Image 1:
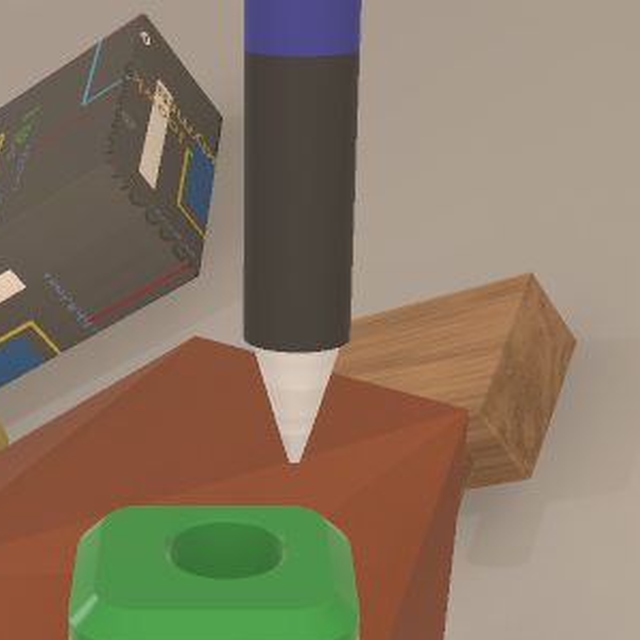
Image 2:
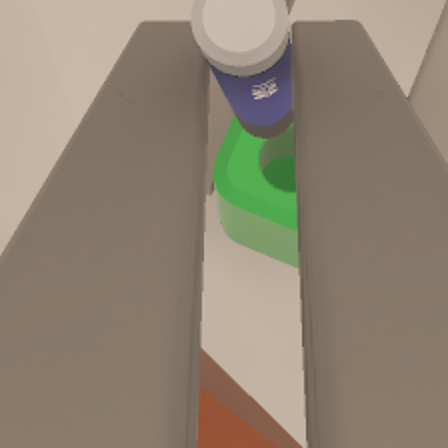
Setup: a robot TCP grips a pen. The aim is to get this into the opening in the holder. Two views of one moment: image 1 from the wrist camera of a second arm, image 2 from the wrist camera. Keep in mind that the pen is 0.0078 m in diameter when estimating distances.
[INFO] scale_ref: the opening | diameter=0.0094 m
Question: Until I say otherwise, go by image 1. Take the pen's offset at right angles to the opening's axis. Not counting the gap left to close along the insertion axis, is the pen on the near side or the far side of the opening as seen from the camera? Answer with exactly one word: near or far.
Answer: near
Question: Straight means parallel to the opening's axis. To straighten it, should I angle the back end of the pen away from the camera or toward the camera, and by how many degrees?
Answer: Toward the camera, 6 degrees
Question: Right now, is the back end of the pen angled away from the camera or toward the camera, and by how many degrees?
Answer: Away from the camera, 6 degrees
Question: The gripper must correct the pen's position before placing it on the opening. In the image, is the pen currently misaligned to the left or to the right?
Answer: To the right
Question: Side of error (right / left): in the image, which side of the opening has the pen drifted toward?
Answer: Right
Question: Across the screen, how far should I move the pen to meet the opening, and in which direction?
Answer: 5.2 mm to the left
